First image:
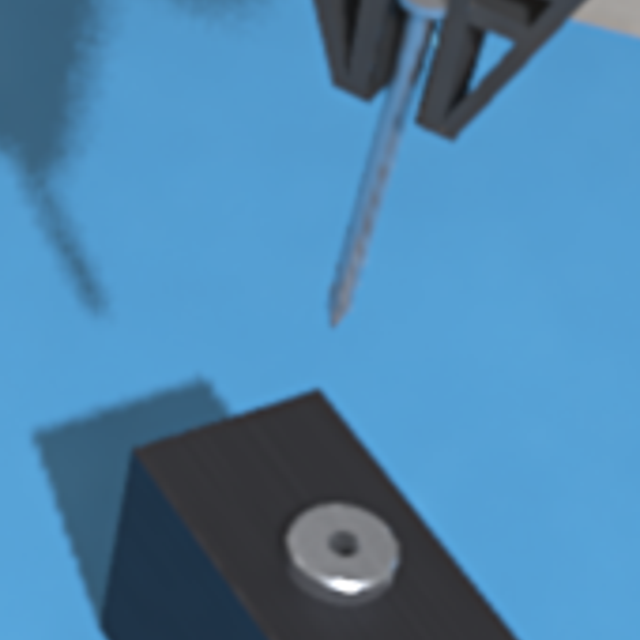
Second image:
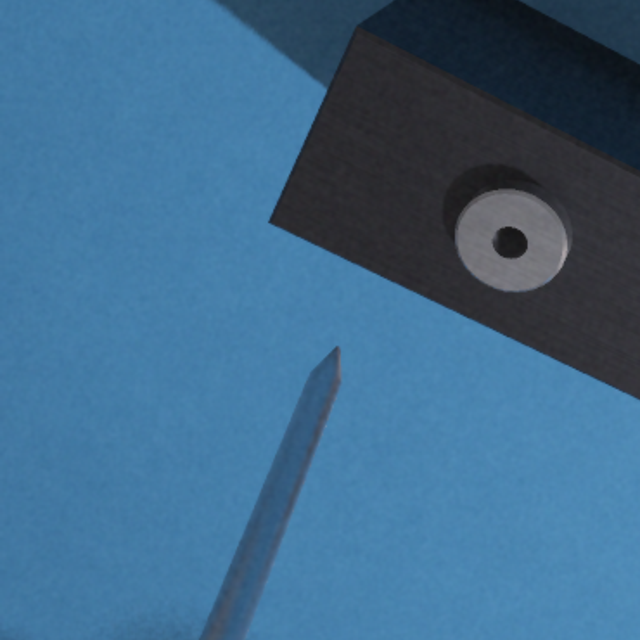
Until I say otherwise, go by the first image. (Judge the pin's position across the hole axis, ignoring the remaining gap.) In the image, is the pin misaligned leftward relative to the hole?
Yes
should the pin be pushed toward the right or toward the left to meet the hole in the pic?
toward the right
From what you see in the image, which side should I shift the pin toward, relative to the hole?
The right
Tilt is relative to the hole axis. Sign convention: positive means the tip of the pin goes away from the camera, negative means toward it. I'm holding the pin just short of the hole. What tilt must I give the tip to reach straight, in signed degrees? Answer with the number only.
-12
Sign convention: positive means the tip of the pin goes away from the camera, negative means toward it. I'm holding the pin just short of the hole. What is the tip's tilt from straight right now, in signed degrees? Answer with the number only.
12
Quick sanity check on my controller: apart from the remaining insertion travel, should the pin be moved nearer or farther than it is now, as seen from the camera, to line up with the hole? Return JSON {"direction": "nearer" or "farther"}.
{"direction": "nearer"}
